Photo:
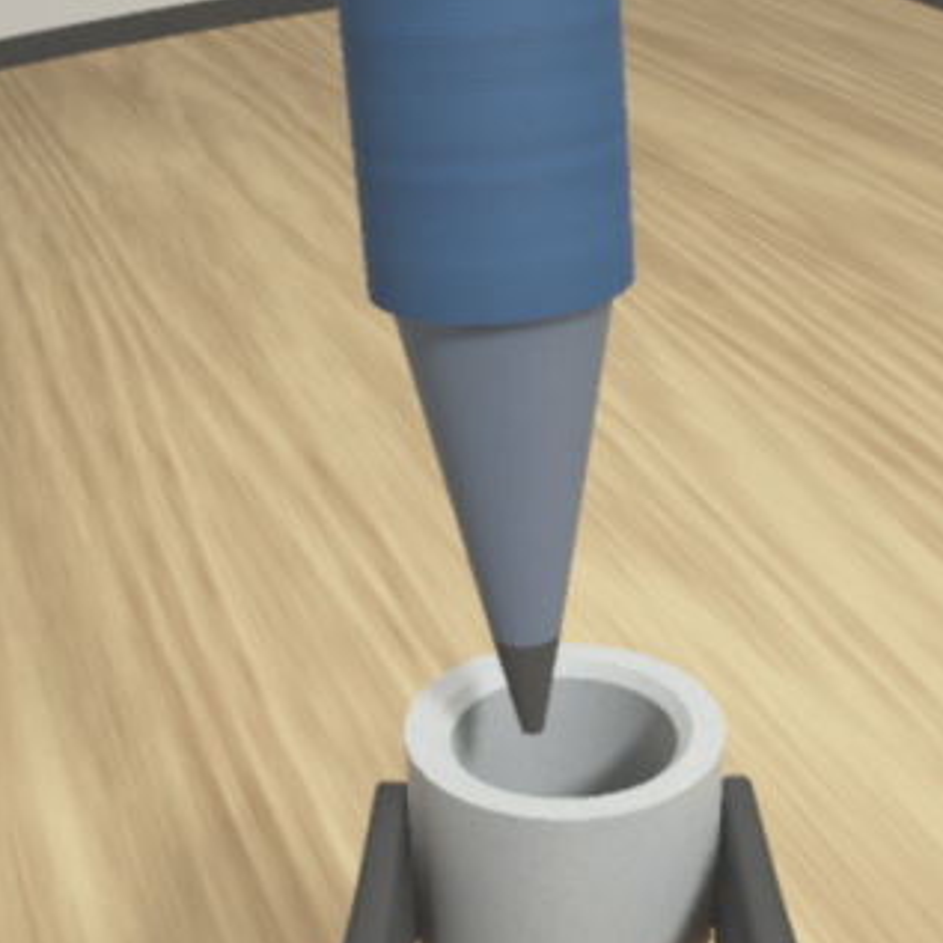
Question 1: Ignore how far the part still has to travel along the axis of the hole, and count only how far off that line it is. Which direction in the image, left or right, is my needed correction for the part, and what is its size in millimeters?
Right, 2.7 mm
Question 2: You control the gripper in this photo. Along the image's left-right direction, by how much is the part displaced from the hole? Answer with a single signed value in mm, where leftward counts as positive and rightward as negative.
+2.7 mm
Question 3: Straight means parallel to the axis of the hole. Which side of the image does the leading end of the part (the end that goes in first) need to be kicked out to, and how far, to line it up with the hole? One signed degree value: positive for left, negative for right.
2.6°
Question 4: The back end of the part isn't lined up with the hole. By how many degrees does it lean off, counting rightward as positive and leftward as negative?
-2.6°
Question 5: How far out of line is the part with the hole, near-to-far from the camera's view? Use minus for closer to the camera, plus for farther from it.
-6.4 mm
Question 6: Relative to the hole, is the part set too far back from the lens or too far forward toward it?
Too far forward toward the lens, 6.4 mm.
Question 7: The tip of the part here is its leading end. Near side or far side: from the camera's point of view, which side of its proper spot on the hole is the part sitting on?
Near side
